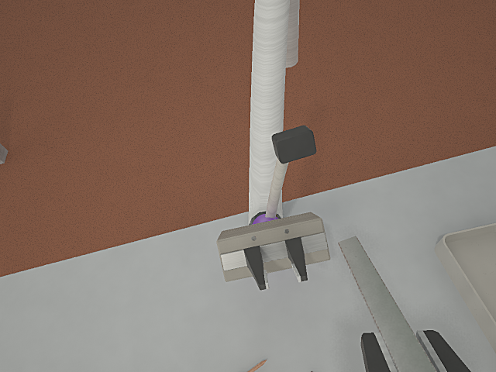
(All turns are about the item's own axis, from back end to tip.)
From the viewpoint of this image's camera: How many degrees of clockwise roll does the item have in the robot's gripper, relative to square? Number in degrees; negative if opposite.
-19.5

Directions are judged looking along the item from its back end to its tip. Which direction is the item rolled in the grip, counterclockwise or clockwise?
counterclockwise

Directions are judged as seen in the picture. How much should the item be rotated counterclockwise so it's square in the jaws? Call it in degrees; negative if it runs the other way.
-19.5

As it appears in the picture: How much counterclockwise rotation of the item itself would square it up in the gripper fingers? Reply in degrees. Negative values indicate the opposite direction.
-19.5
